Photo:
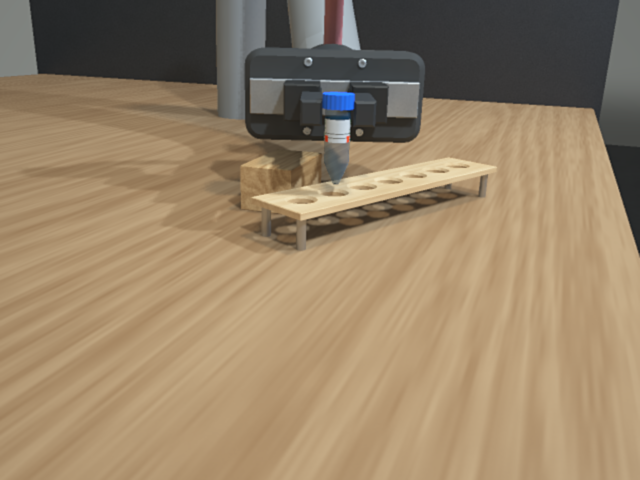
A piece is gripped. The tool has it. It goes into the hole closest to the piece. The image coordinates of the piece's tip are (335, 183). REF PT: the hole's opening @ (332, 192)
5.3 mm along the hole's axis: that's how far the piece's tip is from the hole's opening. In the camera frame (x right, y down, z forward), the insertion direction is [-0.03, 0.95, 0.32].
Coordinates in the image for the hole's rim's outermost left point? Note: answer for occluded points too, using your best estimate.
(319, 192)
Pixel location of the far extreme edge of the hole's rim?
(333, 189)
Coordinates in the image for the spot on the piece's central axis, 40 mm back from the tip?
(338, 109)
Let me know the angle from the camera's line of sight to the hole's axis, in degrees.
76°
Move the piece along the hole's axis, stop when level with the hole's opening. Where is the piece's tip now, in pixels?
(335, 193)
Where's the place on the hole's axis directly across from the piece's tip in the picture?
(333, 183)
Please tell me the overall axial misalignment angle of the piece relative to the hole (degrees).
0°
